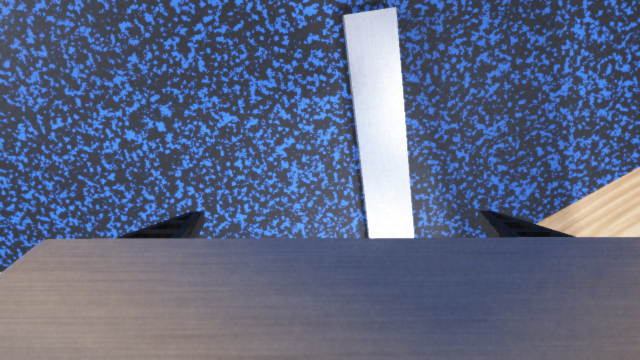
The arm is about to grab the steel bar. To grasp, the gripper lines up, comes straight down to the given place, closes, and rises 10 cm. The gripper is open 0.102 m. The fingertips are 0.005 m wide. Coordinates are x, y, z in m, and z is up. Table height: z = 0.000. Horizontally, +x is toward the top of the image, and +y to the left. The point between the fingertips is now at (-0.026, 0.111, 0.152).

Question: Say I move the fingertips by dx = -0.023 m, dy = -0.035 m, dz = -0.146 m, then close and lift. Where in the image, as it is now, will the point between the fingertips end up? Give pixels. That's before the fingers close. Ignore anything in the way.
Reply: (378, 159)

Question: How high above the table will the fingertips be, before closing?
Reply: 0.005 m

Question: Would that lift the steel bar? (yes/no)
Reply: yes

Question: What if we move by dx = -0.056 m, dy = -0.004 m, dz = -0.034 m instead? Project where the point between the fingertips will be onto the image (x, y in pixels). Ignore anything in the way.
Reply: (344, 290)

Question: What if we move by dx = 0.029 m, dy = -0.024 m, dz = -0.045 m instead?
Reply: (389, 114)

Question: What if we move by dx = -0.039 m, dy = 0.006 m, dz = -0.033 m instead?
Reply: (323, 261)

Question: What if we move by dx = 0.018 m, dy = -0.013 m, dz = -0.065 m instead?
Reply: (360, 129)

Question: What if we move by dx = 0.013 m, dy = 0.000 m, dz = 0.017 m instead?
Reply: (345, 201)

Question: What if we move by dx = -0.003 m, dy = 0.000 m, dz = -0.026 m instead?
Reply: (337, 198)

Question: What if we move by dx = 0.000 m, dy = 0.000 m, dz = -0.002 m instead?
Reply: (341, 214)
